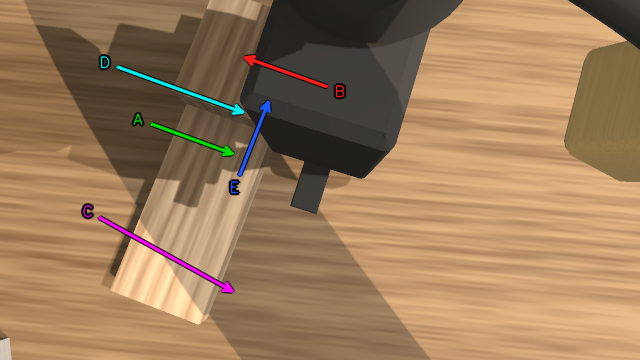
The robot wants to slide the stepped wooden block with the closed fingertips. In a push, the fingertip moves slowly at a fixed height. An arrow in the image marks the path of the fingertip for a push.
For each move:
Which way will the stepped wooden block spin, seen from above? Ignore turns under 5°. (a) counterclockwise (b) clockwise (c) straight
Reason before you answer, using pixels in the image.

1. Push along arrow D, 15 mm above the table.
Center of mass: (225, 132)
Path: (118, 67) to (242, 112)
Looking along the push, its line passes 14 mm left of the center of mass.
Pushing on the left turns it clockwise.
Answer: b
